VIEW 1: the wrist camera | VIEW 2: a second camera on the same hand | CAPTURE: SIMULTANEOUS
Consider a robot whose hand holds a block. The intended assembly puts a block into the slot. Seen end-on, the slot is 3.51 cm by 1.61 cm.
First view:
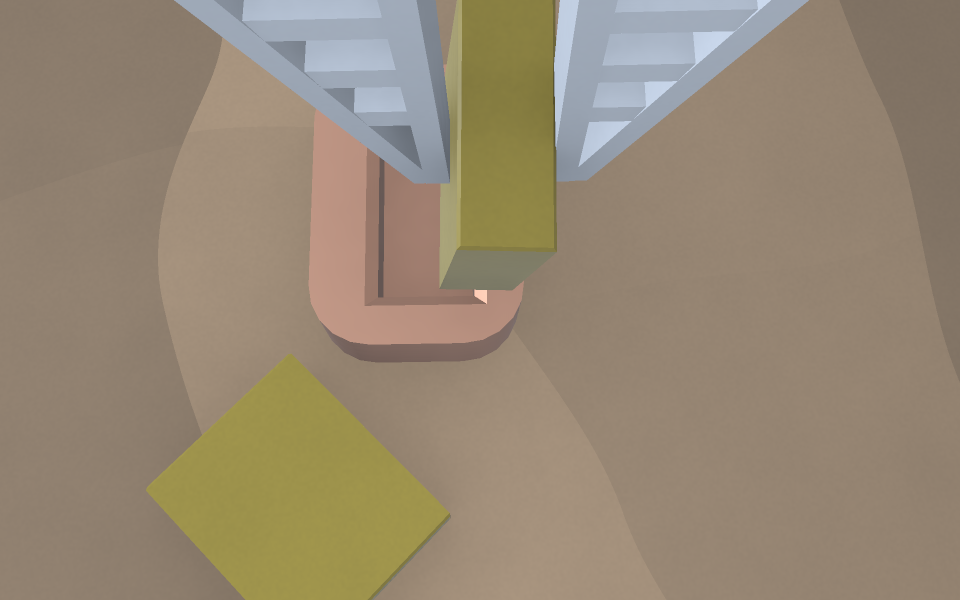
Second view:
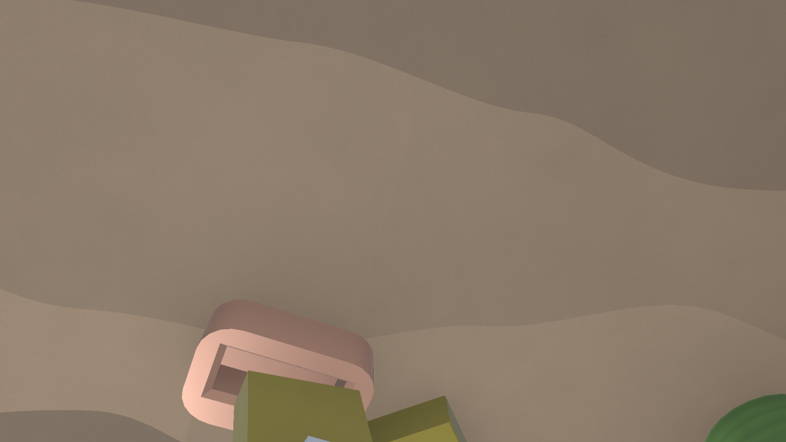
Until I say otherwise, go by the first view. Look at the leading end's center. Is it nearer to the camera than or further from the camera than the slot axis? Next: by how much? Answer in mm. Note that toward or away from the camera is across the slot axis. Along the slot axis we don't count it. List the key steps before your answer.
The first view: leading end at [476, 194], slot at [425, 194]
The second view: leading end at [298, 396], slot at [278, 389]
Let g be the gap along the axis, d the offset away from the first view's camera, and s the offset to the right in the first view
s ≈ 8.3 mm
In the first view it looks -0.7 mm out along the axis: 0.4 g + 0.92 d - 0.07 s = -0.7
In the second view it looks 0.9 mm out along the axis: 0.68 g - 0.11 d - 0.73 s = 0.9
Solving: g = 9.5 mm, d = -4.3 mm
So: 4.3 mm nearer

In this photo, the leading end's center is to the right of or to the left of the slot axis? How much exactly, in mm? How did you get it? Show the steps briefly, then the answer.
Leading end at [476, 194], slot at [425, 194]
Gap along the axis ≈ 9.5 mm
Pushed straight in, it lands at [474, 216]
Its miss has a component of 49.3 px to the right
Scale that way ≈ 5.9 px/mm
Offset = 49.3 / 5.9 = 8.4 mm
So: 8.4 mm right

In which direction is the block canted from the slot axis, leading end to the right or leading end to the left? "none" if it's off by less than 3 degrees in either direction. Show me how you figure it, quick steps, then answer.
Leading end at [476, 194]
30 mm back along its center line: [499, 137]
If it were straight, that would be at [481, 97]
The difference has a component of 16.8 px to the right
At about 8.1 px/mm, that's 16.8 / 8.1 = 2.1 mm
Its tail end leans asin(2.1 / 30) = 4° that way, so its leading end points to the left
So: Left

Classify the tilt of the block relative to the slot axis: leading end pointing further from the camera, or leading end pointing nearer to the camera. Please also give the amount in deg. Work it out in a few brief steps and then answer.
If it were straight, the block would be seen about 23° from end-on
It's seen about 14° from end-on
Its tail end leans 23 - 14 = 9° nearer to the camera, so its leading end points further from the camera
So: 9 degrees further

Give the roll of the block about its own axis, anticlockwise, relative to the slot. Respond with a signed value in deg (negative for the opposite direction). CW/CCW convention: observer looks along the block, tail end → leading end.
-1
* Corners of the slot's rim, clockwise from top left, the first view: [379, 102], [470, 101], [474, 292], [376, 293]
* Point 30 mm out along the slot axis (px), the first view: [417, 106]
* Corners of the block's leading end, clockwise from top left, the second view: [249, 370], [357, 390], [342, 419], [236, 403]
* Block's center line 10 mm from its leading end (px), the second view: [301, 424]
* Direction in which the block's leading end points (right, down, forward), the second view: [-0.23, -0.41, 0.88]
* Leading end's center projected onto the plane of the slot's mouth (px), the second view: [302, 372]

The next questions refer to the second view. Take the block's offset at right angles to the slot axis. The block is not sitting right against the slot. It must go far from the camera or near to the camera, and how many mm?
Far from the camera, by 7.5 mm.

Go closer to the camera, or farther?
Farther.
